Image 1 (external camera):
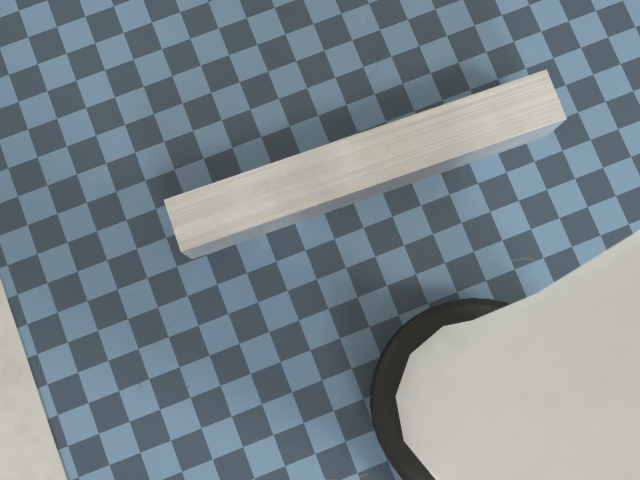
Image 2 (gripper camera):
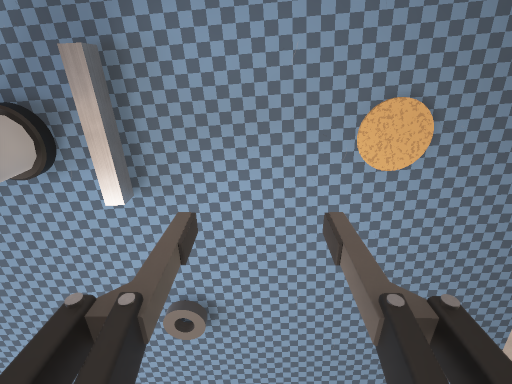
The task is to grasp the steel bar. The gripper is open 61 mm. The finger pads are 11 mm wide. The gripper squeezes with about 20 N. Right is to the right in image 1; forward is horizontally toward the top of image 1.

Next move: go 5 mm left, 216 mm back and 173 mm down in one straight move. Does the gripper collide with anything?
No.
